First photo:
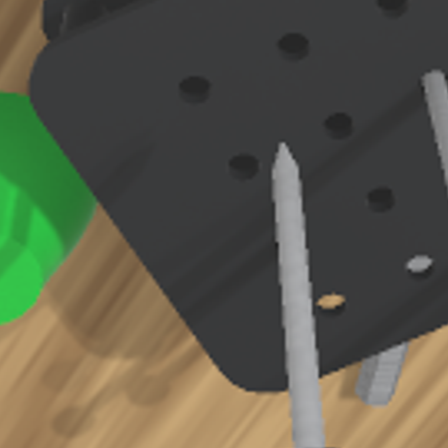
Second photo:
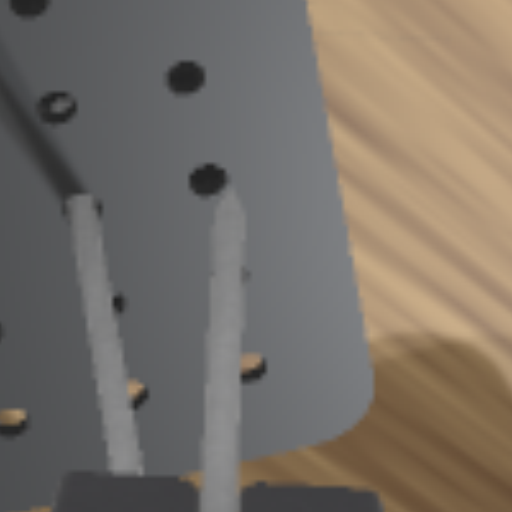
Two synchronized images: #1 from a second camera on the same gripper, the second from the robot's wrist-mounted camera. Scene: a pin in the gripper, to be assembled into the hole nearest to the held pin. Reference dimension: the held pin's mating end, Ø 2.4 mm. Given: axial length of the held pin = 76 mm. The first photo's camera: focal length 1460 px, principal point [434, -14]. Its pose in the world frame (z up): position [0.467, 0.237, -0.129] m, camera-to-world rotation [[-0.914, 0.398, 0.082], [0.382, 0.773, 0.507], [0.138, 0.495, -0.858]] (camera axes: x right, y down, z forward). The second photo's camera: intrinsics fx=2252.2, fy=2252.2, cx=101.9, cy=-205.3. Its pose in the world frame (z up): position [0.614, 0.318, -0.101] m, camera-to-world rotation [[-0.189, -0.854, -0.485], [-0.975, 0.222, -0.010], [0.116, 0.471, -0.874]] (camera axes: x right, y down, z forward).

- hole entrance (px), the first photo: [293, 47]
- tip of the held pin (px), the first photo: [282, 143]
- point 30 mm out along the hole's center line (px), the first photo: [312, 227]
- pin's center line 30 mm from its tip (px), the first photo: [307, 417]
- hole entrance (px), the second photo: [185, 78]
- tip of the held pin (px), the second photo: [230, 188]
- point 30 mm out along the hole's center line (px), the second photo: [244, 308]
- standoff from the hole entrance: 17.8 mm
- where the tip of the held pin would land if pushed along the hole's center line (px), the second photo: [196, 60]
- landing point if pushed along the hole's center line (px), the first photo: [274, 44]
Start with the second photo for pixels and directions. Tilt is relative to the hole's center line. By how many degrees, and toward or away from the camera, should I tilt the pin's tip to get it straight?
4 degrees, toward the camera.
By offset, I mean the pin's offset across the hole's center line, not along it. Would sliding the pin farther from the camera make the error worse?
No
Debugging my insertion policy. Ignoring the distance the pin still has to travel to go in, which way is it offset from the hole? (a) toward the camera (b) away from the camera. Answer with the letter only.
a
